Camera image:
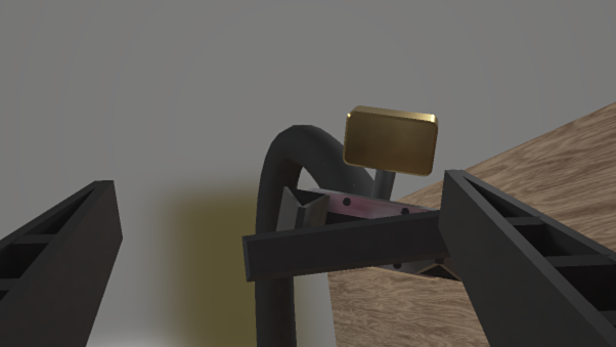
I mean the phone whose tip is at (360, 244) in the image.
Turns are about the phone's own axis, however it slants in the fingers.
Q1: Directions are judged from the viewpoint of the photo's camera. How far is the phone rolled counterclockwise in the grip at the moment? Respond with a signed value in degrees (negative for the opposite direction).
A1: 18
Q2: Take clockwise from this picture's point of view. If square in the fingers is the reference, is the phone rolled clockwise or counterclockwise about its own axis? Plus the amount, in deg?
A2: 18° counterclockwise
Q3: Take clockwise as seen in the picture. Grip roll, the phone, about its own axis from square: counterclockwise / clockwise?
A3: Counterclockwise
